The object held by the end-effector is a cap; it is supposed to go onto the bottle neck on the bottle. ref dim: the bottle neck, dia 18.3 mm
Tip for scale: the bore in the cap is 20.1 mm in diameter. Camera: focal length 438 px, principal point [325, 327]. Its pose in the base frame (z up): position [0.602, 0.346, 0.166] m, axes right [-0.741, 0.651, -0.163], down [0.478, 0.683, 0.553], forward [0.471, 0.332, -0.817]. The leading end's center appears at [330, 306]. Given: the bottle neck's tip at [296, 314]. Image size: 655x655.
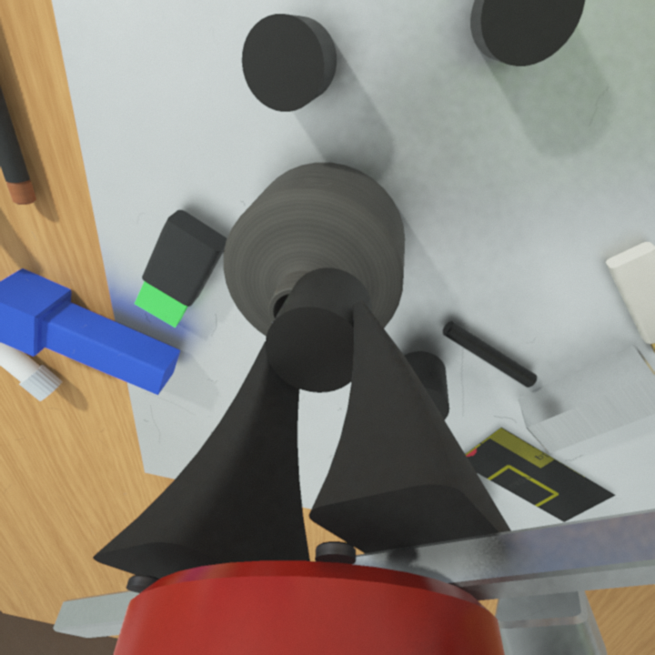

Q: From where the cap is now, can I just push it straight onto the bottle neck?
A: Not yet. Swing the cap's rear end 5 degrees to the far side, pivoting on its leading end. Shift the cap 8.5 mm left and 8.7 mm to the far side. Then slide it straight on.
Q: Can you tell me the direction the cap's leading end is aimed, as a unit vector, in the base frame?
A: [0.06, 0.07, -1.00]
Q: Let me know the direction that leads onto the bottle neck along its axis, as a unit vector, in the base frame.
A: [0.00, 0.00, -1.00]
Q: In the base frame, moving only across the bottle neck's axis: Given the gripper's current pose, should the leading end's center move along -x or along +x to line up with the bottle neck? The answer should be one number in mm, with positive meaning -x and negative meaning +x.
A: -11.9
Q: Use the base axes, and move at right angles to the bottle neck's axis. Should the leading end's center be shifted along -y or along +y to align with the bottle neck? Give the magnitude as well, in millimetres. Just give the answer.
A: -y, 2.7 mm
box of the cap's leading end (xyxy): [290, 267, 371, 342]
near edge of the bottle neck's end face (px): [304, 290]
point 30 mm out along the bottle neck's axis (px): [271, 378]
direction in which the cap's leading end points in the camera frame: [0.17, -0.47, 0.87]
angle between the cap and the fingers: 19 degrees
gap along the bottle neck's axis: 3.0 mm
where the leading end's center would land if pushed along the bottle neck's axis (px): [331, 301]
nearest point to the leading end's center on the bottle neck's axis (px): [294, 319]
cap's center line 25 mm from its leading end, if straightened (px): [314, 359]
